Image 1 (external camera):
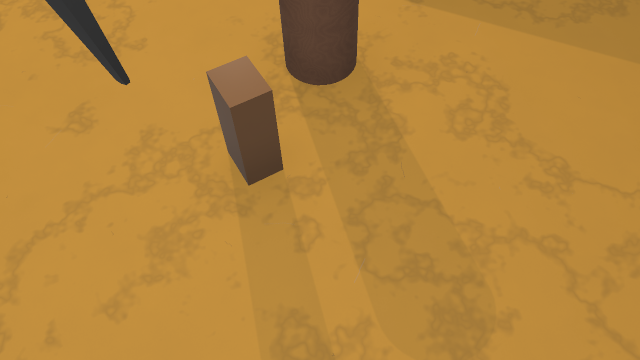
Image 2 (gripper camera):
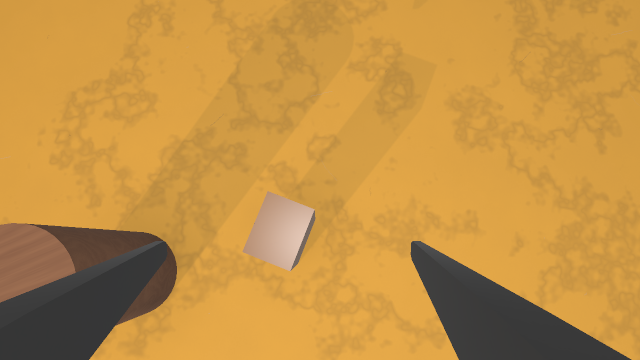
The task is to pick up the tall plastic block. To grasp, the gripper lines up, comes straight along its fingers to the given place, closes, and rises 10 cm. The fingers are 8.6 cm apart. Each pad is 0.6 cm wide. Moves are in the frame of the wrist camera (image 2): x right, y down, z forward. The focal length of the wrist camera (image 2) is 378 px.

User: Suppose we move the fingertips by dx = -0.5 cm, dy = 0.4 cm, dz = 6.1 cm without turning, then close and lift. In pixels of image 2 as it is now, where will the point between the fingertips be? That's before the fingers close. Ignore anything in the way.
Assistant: [289, 233]

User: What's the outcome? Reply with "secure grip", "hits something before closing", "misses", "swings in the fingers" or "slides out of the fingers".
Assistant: secure grip
